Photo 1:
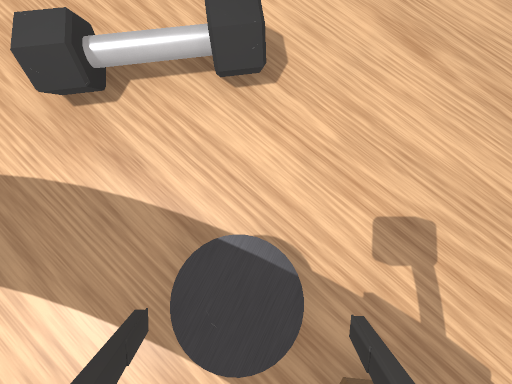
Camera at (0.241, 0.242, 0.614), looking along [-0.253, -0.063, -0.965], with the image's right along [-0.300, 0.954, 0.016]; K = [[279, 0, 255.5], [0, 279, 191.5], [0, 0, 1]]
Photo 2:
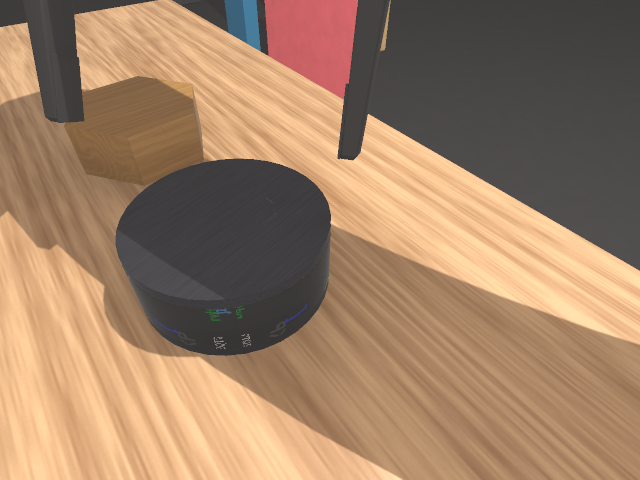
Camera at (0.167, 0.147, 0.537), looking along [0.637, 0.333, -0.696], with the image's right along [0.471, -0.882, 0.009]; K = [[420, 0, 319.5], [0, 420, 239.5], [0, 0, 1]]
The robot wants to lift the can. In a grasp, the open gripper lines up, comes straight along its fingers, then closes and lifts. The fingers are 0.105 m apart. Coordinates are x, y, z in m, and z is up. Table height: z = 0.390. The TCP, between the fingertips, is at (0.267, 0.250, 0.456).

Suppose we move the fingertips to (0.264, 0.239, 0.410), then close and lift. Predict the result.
It's held firmly, and lifts cleanly.

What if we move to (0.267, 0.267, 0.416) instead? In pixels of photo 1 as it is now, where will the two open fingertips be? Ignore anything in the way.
(195, 317) and (355, 321)

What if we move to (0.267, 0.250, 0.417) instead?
(169, 308) and (329, 313)

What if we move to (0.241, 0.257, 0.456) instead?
(180, 273) and (374, 279)

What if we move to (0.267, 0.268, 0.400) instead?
(200, 313) and (348, 317)

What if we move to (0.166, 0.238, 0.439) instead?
(200, 153) and (356, 158)

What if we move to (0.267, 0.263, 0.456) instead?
(172, 327) and (375, 333)

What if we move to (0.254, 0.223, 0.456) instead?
(112, 277) and (307, 283)

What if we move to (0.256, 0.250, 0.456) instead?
(157, 298) and (355, 304)
